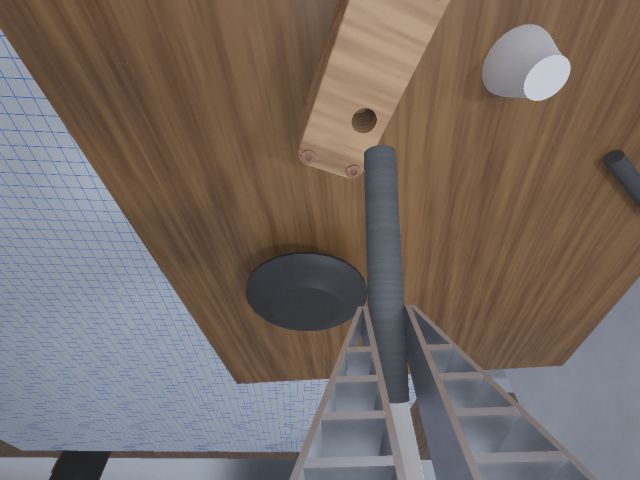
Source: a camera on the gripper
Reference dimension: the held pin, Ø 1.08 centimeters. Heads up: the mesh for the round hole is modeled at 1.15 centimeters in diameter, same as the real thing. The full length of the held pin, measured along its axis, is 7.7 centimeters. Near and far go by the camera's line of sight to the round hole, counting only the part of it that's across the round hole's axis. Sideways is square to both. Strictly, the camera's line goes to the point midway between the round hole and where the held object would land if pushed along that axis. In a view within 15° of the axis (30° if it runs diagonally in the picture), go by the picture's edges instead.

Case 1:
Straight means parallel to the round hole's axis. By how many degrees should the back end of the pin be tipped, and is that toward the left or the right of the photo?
13°, toward the right.

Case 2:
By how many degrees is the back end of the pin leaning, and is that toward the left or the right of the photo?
13°, toward the left.

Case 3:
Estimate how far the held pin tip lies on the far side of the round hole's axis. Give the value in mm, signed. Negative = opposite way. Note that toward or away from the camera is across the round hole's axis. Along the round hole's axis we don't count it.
-4

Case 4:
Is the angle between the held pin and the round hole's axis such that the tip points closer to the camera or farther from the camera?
Closer

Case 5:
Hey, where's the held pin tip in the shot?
(379, 153)

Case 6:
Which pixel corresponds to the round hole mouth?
(364, 121)

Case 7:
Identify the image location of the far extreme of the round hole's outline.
(367, 132)

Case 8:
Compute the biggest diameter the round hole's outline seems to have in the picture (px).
26

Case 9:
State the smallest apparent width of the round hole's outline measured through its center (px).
24

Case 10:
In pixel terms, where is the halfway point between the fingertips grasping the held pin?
(384, 319)

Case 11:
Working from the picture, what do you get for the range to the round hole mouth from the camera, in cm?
15.4 cm

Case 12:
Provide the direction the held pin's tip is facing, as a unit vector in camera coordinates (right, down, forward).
[0.01, -0.96, 0.26]

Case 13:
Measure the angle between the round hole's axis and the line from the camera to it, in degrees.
23

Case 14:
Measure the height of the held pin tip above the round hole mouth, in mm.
42

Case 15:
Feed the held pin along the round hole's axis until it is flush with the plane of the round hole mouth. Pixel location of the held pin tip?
(365, 110)

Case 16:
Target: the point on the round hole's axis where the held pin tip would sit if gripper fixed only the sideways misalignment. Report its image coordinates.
(377, 166)
